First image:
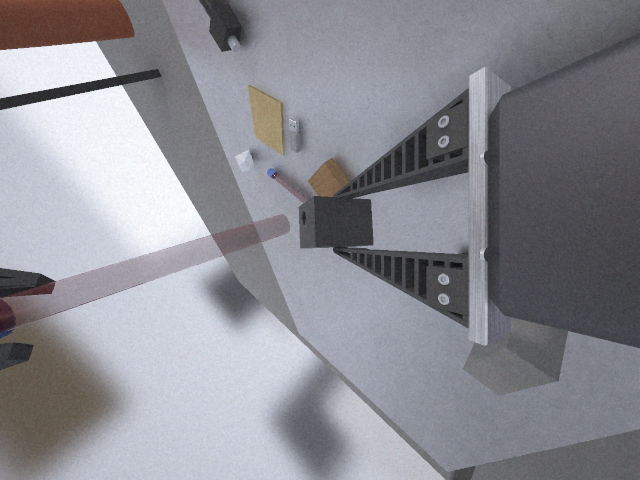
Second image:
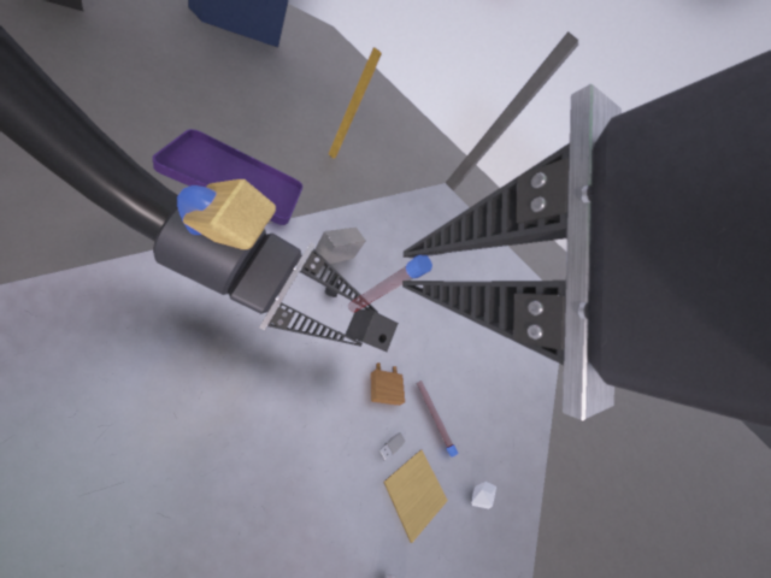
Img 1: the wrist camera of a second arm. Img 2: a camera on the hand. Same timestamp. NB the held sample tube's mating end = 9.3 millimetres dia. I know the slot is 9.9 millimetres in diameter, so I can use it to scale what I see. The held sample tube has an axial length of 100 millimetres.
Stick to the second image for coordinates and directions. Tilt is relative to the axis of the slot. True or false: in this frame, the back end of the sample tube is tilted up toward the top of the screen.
True
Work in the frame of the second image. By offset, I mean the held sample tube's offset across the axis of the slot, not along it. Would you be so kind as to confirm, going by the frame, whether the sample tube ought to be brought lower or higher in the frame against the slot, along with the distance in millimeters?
Lower, 20.6 mm
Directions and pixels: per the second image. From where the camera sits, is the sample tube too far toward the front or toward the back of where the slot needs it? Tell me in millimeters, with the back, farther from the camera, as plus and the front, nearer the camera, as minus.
-58.5 mm
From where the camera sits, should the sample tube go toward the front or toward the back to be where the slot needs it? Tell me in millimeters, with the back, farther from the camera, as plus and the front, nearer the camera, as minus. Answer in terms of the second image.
+58.5 mm
